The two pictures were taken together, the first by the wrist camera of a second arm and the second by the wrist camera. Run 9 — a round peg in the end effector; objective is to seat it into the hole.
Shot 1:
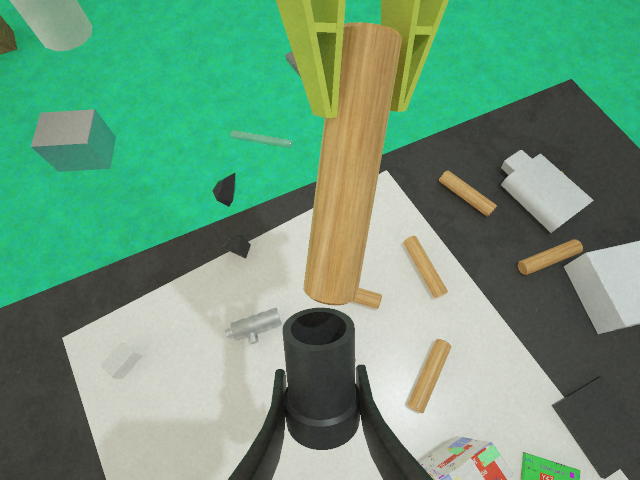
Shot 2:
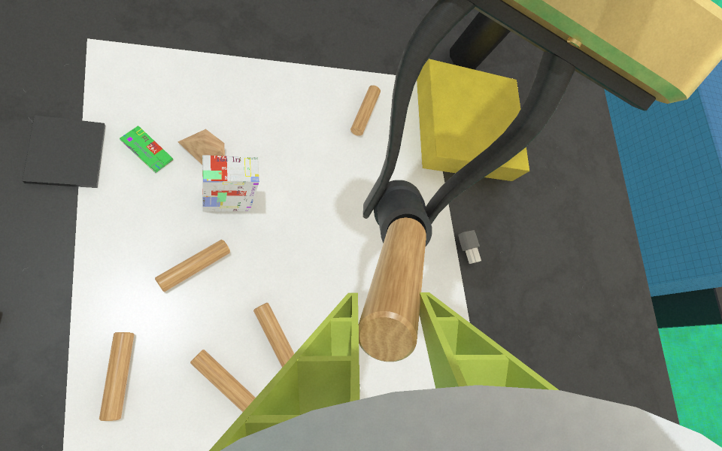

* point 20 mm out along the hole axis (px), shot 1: (315, 264)
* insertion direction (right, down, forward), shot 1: [0.04, 0.91, 0.40]
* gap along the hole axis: 12.5 mm
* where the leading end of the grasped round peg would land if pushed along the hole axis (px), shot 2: (402, 222)

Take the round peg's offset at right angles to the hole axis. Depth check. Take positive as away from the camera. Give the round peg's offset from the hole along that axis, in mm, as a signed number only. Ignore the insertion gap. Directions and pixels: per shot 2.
-4.5
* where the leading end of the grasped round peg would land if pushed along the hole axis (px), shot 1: (331, 333)
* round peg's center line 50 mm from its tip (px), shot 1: (360, 92)
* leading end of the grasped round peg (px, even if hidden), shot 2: (406, 235)
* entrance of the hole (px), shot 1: (318, 327)
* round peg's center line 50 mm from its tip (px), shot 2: (391, 310)
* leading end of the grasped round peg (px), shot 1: (329, 294)
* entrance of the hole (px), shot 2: (406, 232)
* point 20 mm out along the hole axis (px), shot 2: (413, 254)

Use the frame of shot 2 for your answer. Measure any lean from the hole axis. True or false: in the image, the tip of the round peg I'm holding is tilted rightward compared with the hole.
True

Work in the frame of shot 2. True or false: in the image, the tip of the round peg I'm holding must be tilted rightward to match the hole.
False
